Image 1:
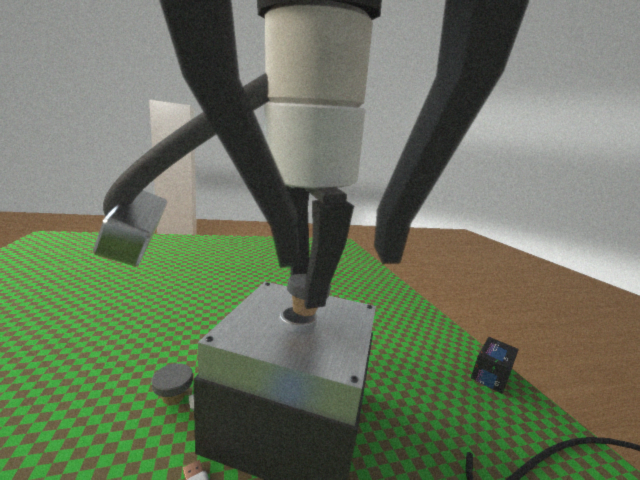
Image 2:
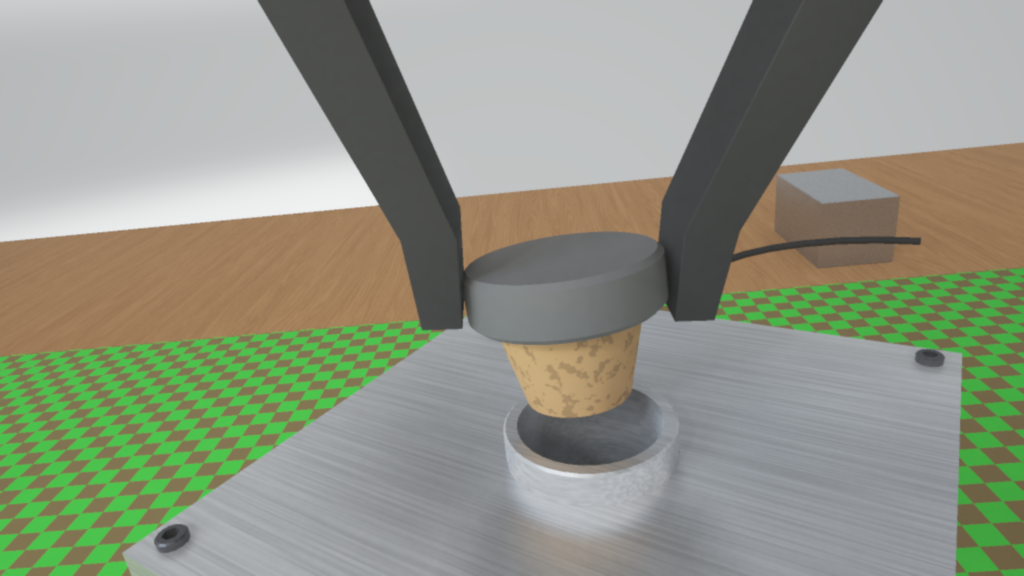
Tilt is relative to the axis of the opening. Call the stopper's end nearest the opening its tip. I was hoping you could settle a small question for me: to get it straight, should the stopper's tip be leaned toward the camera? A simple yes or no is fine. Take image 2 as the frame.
No
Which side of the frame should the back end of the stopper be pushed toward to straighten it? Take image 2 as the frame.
Right
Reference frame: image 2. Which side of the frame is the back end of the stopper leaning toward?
Left
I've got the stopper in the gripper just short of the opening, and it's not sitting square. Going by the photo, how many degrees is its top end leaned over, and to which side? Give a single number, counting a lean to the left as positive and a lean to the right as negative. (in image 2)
3.3°
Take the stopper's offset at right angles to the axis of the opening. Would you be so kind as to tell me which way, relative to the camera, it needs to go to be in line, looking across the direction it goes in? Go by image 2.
Toward the camera
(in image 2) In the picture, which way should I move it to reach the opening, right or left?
right
